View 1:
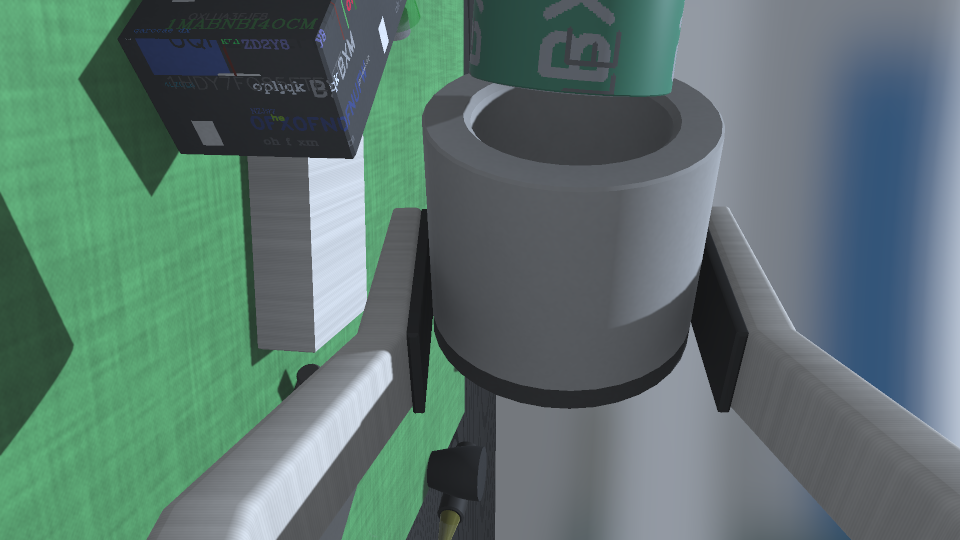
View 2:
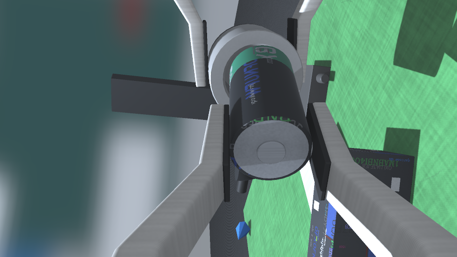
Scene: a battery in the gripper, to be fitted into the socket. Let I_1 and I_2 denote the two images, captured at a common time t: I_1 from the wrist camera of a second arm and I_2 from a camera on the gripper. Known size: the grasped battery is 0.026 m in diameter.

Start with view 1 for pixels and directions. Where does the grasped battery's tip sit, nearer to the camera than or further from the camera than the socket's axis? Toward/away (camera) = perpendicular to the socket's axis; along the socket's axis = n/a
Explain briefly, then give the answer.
View 1: tip at x=569, y=84, socket at x=571, y=113
View 2: tip at x=260, y=74, socket at x=257, y=78
Let g be the gap along the axis, d the offset away from view 1's camera, and s the offset to the right in view 1
s ≈ -0.5 mm
In view 1 it looks 3.7 mm out along the axis: 0.91 g + 0.42 d = 3.7
In view 2 it looks 2.4 mm across the axis (right is positive): -0.65 d - 0.76 s = 2.4
Solving: g = 5.5 mm, d = -3.1 mm
So: Nearer

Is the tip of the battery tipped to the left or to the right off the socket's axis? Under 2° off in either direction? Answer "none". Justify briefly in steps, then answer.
Tip at x=569, y=84
10 mm back along its center line: x=577, y=2
If it were straight, that would be at x=573, y=6
The difference has a component of 4.3 px to the right
At about 8.13 px/mm, that's 4.3 / 8.13 = 0.5 mm
Its back end leans asin(0.5 / 10) = 3° that way, so its tip points to the left
So: Left

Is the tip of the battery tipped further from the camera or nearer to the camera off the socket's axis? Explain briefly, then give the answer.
If it were straight, the battery would be seen about 67° from end-on
It's seen about 85° from end-on
Its back end leans 85 - 67 = 18° further from the camera, so its tip points nearer to the camera
So: Nearer
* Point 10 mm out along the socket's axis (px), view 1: x=575, y=41
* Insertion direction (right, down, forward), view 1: [0.01, 0.81, 0.59]
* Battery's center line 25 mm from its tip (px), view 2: x=265, y=107
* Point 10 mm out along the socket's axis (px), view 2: x=260, y=83
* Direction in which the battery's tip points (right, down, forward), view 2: [0.00, -0.59, 0.80]
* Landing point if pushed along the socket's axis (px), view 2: x=258, y=71
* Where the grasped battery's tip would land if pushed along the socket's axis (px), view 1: x=566, y=122

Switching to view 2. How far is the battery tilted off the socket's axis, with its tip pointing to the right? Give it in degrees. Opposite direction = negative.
4
